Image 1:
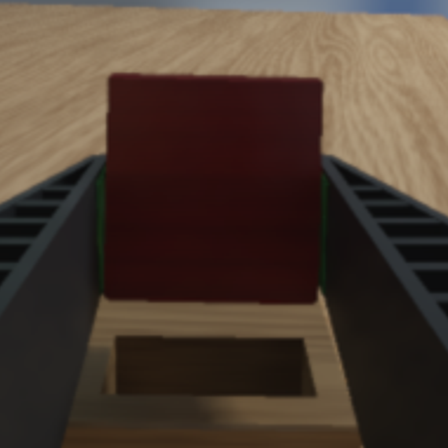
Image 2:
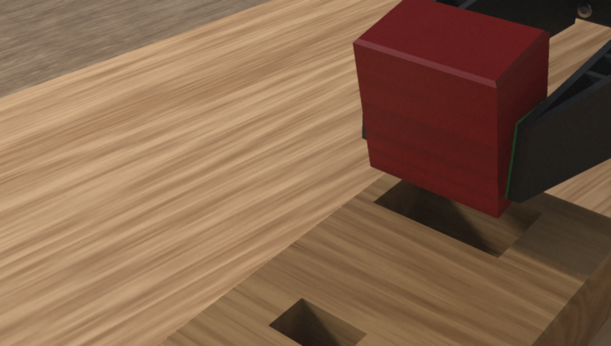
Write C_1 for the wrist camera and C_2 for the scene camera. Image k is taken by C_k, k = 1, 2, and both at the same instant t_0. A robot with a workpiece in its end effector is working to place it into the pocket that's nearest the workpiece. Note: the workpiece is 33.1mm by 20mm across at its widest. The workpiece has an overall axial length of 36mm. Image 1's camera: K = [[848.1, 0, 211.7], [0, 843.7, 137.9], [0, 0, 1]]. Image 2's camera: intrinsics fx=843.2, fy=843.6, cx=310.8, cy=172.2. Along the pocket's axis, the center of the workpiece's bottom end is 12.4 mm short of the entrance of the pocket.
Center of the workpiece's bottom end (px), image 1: (210, 290)
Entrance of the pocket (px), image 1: (209, 364)
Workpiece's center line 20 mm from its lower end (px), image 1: (213, 171)
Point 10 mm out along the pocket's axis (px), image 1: (210, 308)
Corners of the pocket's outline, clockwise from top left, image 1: (115, 335), (303, 338), (317, 397), (100, 394)
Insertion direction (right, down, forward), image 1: [-0.02, 0.98, 0.22]
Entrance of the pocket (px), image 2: (456, 207)
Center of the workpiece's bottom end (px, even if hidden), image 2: (455, 167)
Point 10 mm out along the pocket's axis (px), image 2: (459, 172)
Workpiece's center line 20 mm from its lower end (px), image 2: (452, 97)
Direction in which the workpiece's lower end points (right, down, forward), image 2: [0.15, 0.74, 0.66]
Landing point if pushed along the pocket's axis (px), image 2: (452, 211)
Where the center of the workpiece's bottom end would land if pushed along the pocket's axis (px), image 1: (209, 358)

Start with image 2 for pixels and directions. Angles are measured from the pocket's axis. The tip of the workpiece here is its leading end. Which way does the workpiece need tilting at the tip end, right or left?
Left

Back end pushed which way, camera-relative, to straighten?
Away from the camera.

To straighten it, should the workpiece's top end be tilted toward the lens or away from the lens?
Away from the lens, 9 degrees.

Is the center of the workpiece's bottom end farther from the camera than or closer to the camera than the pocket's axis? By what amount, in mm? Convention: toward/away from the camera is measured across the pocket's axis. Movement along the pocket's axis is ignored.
1.7 mm closer

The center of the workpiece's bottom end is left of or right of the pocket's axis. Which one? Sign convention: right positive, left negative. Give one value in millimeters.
-0.9

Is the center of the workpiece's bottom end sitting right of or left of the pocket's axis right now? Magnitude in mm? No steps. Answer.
0.9 mm left

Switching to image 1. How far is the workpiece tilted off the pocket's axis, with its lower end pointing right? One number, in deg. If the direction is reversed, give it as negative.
0
